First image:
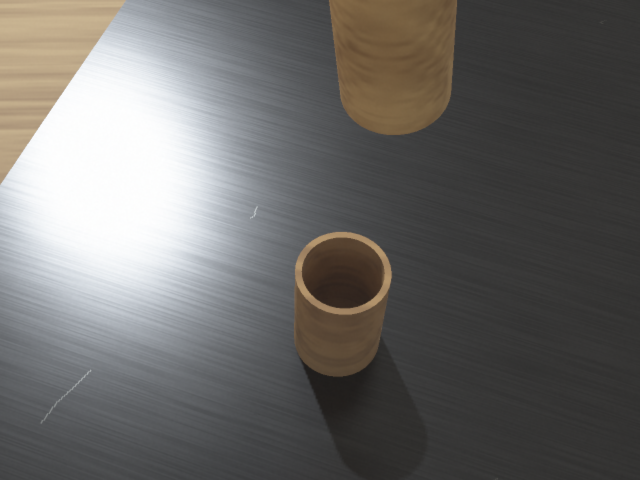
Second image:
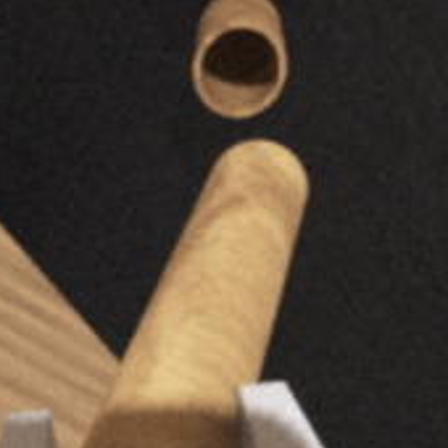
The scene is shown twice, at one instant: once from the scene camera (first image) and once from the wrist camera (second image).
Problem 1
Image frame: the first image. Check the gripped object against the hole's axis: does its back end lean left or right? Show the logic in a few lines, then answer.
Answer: Tip at (395, 88)
10 mm back along its center line: (394, 50)
If it were straight, that would be at (401, 44)
The difference has a component of 6.8 px left
At about 6.36 px/mm, that's 6.8 / 6.36 = 1.1 mm
Its back end leans asin(1.1 / 10) = 6° that way, so its tip points right
So: left
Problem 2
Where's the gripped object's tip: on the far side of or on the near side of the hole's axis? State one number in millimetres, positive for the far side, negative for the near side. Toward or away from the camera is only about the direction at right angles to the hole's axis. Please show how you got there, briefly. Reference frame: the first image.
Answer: The first image: tip at (395, 88), hole at (343, 272)
The second image: tip at (257, 189), hole at (239, 70)
Let g be the gap along the axis, d the offset away from the first image's camera, and s the offset to the right in the first image
s ≈ 5.6 mm
In the first image it looks 31.4 mm out along the axis: 0.52 g + 0.85 d - 0.02 s = 31.4
In the second image it looks 21.1 mm out along the axis: 0.26 g - 0.67 d + 0.7 s = 21.1
Solving: g = 62.7 mm, d = -1.3 mm
So: -1.3
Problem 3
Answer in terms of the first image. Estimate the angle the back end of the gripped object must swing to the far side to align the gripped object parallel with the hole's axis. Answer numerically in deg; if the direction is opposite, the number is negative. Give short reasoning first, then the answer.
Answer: If it were straight, the gripped object would be seen about 43° from end-on
It's seen about 36° from end-on
Its back end leans 43 - 36 = 7° to the near side, so its tip points to the far side
So: 7
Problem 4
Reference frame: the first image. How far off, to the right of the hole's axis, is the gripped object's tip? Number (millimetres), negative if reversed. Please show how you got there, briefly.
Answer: Tip at (395, 88), hole at (343, 272)
Gap along the axis ≈ 62.9 mm
Pushed straight in, it lands at (367, 280)
Its miss has a component of 24.7 px right
Scale that way ≈ 4.42 px/mm
Offset = 24.7 / 4.42 = 5.6 mm
So: 5.6
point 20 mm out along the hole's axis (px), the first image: (348, 222)
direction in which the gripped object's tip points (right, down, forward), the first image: [0.09, 0.45, 0.89]
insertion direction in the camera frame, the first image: [-0.03, 0.55, 0.84]
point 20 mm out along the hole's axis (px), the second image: (240, 95)
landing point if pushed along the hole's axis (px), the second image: (252, 90)
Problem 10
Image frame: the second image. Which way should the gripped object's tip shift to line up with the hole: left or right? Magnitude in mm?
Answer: 2.8 mm left
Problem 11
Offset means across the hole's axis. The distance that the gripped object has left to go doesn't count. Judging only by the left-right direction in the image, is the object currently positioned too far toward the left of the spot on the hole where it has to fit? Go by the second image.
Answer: No
